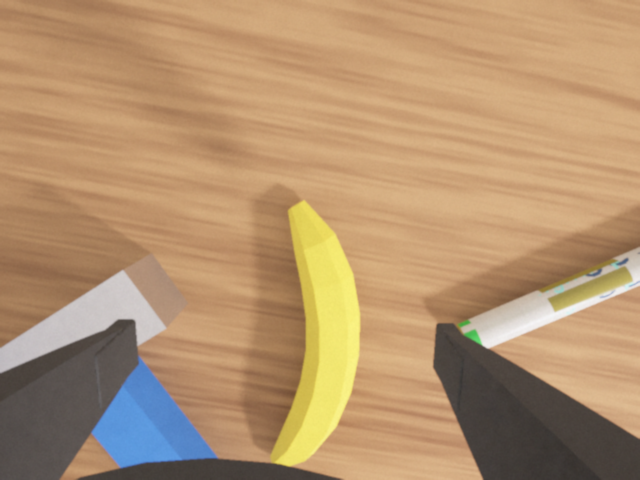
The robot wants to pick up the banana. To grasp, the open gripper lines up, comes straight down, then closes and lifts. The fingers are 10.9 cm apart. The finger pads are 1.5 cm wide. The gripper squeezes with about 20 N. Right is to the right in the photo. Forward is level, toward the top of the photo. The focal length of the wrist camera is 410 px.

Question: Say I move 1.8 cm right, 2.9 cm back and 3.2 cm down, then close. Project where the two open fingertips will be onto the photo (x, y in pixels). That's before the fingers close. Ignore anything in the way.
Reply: [213, 369] and [449, 372]

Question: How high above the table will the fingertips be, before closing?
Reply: 2.7 cm

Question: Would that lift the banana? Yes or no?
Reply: No

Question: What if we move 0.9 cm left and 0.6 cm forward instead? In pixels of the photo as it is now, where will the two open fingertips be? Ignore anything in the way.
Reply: [110, 325] and [409, 329]

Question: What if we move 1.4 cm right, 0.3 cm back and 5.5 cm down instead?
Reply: [212, 299] and [430, 302]

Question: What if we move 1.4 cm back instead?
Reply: [141, 376] and [431, 379]

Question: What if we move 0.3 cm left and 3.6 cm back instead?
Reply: [138, 429] and [421, 432]

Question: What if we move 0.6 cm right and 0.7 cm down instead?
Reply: [161, 333] and [443, 336]
